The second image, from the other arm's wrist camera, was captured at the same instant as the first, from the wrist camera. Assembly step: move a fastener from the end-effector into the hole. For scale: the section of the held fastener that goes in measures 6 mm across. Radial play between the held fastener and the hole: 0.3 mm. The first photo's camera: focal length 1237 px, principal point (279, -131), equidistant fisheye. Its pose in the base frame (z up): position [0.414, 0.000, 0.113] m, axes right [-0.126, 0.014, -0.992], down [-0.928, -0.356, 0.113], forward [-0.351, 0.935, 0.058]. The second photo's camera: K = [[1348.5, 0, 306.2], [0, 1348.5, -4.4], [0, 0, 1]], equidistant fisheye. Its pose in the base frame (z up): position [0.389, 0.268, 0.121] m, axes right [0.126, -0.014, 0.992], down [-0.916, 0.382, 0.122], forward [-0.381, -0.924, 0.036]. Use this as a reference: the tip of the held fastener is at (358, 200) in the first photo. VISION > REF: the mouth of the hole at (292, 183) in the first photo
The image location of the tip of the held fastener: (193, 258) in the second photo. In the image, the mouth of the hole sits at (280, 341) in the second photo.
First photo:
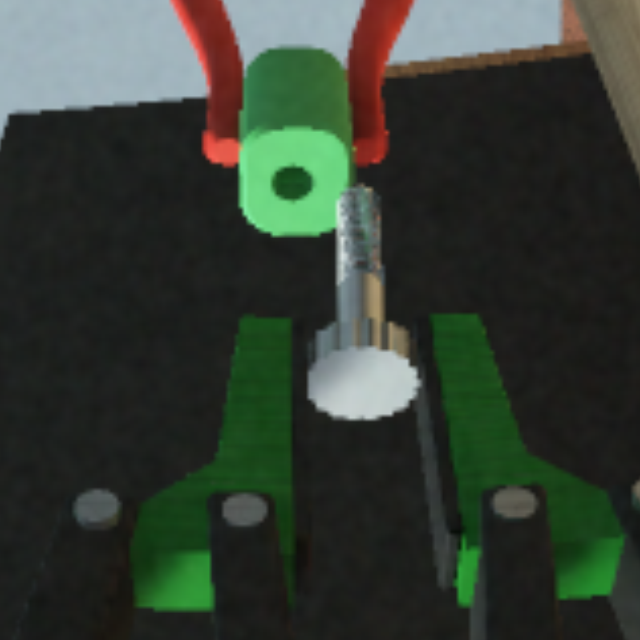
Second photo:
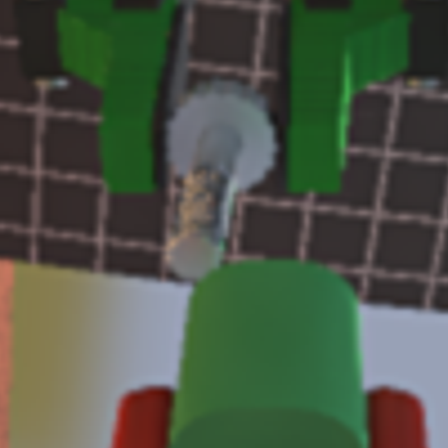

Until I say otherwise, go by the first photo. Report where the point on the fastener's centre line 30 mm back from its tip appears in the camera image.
(361, 353)

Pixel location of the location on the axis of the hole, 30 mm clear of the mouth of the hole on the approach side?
(294, 311)

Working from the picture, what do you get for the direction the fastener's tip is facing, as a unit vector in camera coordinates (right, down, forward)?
[0.04, -0.43, 0.90]

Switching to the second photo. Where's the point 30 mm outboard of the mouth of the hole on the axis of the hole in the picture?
(284, 193)

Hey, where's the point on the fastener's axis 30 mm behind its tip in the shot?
(220, 145)

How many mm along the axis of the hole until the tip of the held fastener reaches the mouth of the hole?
9.8 mm

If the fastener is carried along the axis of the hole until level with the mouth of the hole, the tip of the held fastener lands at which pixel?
(186, 311)

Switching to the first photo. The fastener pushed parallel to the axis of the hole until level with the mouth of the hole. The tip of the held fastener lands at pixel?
(355, 162)

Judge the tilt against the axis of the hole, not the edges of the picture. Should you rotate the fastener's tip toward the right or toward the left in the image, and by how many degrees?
Toward the left, 3°

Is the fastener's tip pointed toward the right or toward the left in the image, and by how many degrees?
Toward the right, 3°

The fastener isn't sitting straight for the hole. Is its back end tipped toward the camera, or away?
Away

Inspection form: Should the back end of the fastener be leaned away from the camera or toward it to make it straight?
The back end should be leaned 5° toward the camera.

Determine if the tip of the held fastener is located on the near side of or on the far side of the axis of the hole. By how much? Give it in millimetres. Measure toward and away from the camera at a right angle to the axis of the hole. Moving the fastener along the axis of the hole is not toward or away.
near side, 3.2 mm

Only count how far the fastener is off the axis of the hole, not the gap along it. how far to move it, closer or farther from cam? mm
farther, 3.2 mm

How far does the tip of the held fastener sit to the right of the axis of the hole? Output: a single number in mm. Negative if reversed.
9.8

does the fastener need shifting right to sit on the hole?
no

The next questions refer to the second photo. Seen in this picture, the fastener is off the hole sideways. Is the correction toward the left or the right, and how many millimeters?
Toward the right, 9.8 mm

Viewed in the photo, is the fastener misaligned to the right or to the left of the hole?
Left

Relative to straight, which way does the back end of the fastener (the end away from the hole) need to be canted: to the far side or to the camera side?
Camera side

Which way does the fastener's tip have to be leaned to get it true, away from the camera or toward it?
Away
